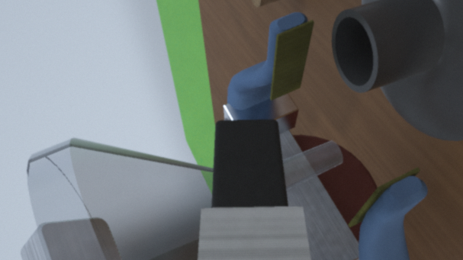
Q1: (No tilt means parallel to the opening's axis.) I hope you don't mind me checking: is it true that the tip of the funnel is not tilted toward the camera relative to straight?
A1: No
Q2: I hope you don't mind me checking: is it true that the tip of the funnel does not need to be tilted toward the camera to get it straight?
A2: Yes
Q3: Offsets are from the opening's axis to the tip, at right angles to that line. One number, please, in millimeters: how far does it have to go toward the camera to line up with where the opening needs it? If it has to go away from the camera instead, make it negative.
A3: +7.8 mm
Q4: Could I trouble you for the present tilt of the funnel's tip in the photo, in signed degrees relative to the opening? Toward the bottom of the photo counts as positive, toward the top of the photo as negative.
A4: -4°
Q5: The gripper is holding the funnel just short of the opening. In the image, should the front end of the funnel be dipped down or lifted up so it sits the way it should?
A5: down
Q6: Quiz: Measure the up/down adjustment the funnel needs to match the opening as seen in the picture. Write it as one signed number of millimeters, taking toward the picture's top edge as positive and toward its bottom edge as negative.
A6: +25.3 mm
